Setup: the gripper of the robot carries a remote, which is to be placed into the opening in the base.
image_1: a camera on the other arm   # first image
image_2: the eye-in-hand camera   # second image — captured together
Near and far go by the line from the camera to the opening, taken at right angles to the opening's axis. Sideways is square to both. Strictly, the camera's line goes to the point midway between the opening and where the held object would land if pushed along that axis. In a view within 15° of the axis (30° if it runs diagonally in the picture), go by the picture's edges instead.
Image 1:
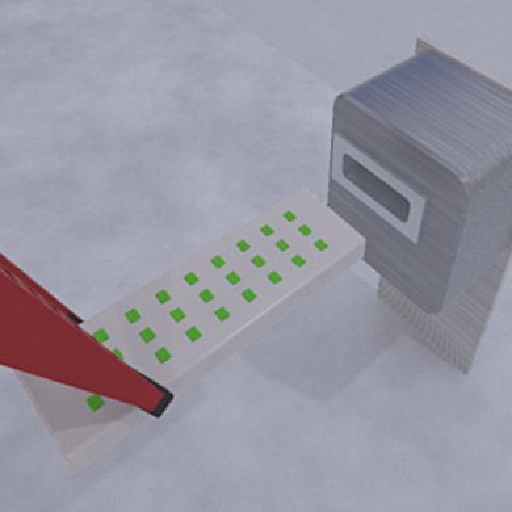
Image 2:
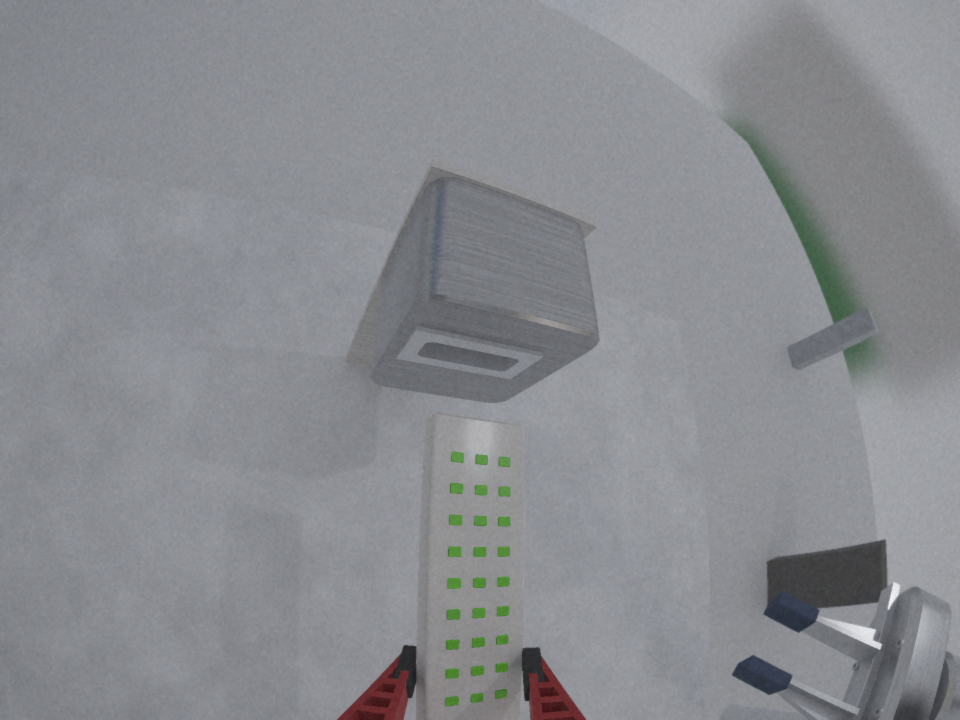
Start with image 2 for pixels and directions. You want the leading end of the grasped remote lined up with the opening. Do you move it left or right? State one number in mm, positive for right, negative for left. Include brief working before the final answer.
Leading end at (475, 421), opening at (468, 357)
Gap along the axis ≈ 28.8 mm
Pushed straight in, it lands at (475, 358)
Its miss has a component of 6.9 px right
Scale that way ≈ 2.28 px/mm
Offset = 6.9 / 2.28 = 3.0 mm
Final answer: -3.0
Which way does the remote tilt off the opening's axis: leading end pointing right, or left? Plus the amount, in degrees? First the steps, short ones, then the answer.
Leading end at (475, 421)
50 mm back along its center line: (472, 543)
If it were straight, that would be at (474, 543)
The difference has a component of 1.9 px left
At about 2.58 px/mm, that's 1.9 / 2.58 = 0.7 mm
Its rear end leans asin(0.7 / 50) = 1° that way, so its leading end points right
Final answer: 1 degree right
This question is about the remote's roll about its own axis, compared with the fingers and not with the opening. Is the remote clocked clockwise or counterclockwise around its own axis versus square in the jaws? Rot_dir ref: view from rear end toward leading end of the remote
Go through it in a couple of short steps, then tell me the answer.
Across its leading end, its midline runs from (431, 415) to (515, 427)
Square in the fingers, that would run from (429, 421) to (521, 421)
So it's rolled about 28° clockwise
Final answer: Clockwise
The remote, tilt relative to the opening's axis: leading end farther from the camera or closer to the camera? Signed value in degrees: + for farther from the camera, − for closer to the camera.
0
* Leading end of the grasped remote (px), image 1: (334, 220)
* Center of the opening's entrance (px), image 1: (374, 187)
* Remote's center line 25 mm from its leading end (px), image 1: (290, 250)
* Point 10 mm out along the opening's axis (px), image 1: (359, 197)
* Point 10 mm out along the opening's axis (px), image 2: (468, 379)
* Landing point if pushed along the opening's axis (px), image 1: (379, 189)
